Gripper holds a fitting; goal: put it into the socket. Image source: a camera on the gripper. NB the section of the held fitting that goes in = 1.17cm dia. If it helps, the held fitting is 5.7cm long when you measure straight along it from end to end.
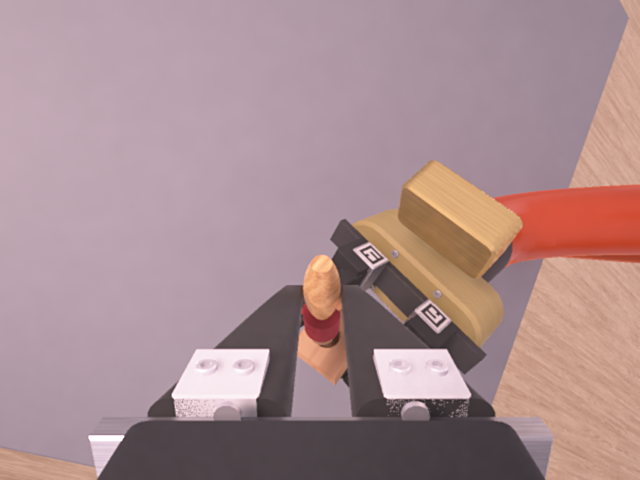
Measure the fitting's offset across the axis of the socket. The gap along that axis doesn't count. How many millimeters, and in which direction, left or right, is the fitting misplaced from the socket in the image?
2.3 mm, left
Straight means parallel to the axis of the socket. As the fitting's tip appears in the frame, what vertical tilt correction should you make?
Tip tilted up
